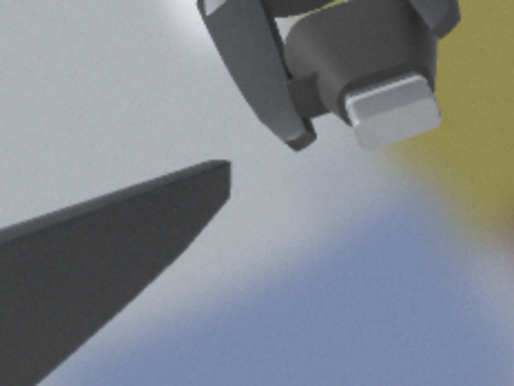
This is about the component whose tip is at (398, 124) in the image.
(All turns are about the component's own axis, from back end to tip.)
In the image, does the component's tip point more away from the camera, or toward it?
toward
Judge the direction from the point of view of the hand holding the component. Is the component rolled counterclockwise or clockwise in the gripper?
counterclockwise
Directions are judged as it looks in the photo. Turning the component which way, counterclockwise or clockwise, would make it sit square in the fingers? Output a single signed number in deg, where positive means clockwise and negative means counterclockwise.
-23
